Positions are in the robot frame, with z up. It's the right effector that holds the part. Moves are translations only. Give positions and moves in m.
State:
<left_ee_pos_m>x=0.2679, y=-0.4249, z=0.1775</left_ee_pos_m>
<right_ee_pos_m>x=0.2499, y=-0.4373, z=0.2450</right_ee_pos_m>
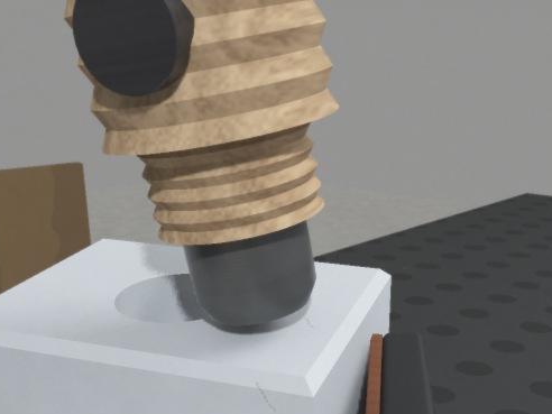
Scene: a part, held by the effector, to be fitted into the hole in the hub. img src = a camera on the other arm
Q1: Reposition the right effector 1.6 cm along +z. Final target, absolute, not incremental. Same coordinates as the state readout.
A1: x=0.2499, y=-0.4373, z=0.2610
